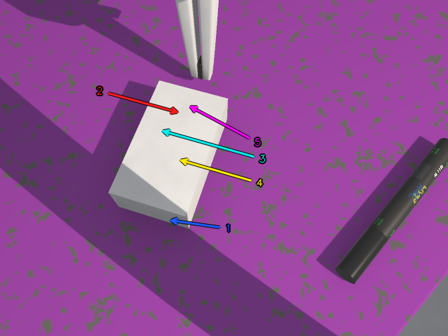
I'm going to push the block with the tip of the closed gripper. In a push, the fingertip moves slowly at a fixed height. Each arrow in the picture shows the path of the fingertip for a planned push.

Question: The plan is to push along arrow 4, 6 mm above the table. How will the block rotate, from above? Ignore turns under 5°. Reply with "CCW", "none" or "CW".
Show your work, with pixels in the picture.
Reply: The push goes from (250, 180) to (181, 160).
In the picture, it goes mostly left.
The center of mass is at (173, 152). Projected to the push's height, it's at (174, 158).
The push's line passes through the center of mass.
Pushing left, through the center of mass, slides it with almost no turn.
Answer: none
